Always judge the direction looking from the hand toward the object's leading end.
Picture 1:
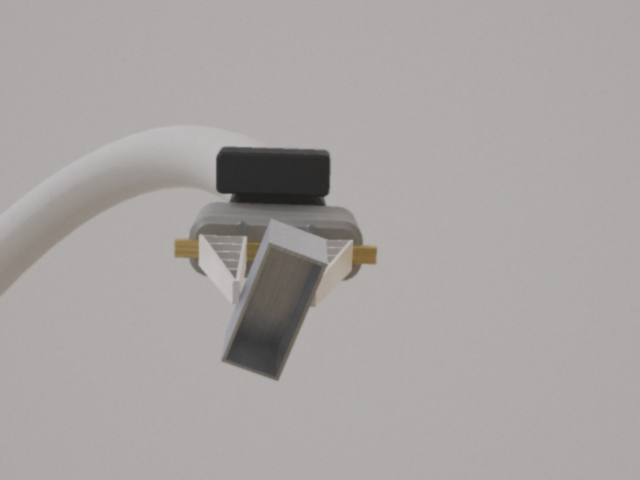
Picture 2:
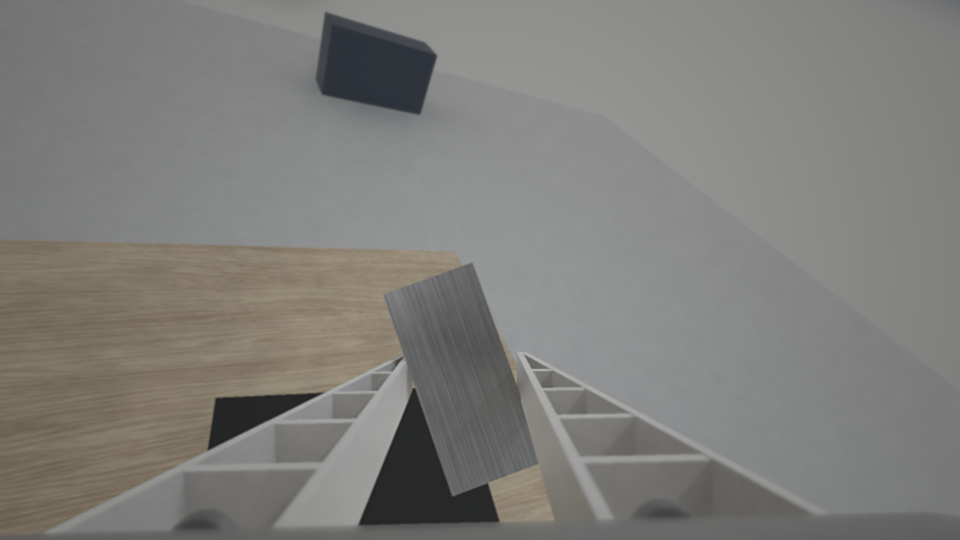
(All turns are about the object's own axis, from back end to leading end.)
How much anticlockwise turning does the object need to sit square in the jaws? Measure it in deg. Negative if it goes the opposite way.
-19
